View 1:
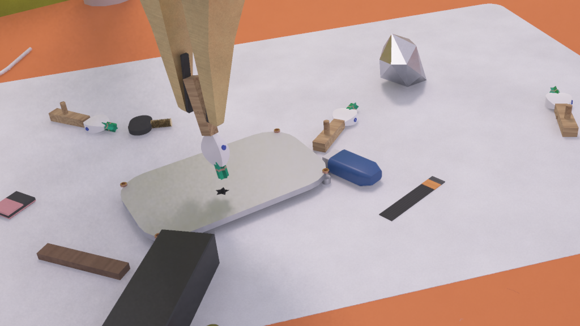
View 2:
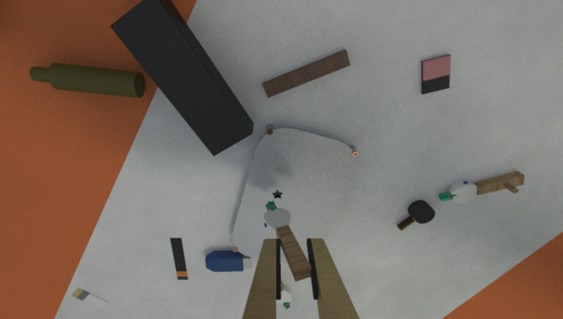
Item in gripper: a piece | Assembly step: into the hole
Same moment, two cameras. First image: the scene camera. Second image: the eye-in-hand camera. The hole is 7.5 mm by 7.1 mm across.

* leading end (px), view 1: (223, 177)
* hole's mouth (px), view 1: (222, 191)
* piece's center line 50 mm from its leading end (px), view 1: (196, 88)
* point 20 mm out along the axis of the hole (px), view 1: (217, 160)
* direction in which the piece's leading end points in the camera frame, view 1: [0.25, 0.91, 0.32]
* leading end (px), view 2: (269, 203)
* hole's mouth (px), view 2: (277, 194)
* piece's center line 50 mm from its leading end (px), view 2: (298, 264)
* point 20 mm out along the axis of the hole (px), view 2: (278, 212)
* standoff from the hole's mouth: 12.0 mm
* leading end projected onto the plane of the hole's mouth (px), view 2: (269, 193)
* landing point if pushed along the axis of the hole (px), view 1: (226, 195)

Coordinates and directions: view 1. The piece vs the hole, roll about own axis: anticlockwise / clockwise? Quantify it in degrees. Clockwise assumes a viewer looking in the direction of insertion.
Hard to tell from this view: somewhere between 5° clockwise and 24° anticlockwise. I'd look again from closer, or from another side.

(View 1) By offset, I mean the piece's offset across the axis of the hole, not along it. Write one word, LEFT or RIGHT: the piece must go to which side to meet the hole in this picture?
LEFT

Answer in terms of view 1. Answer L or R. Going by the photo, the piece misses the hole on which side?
R

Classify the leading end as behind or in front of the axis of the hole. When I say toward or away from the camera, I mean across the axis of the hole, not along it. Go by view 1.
in front

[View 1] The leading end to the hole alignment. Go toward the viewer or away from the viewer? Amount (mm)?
away, 5.1 mm

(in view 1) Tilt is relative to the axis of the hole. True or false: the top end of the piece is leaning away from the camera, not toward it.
True

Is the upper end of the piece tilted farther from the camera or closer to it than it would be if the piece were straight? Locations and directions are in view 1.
farther

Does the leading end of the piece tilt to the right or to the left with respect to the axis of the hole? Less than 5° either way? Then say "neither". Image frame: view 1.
right

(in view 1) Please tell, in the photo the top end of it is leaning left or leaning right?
left

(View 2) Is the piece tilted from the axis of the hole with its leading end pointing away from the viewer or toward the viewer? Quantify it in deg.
toward, 2°

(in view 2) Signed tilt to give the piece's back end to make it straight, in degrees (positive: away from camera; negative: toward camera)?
-2°
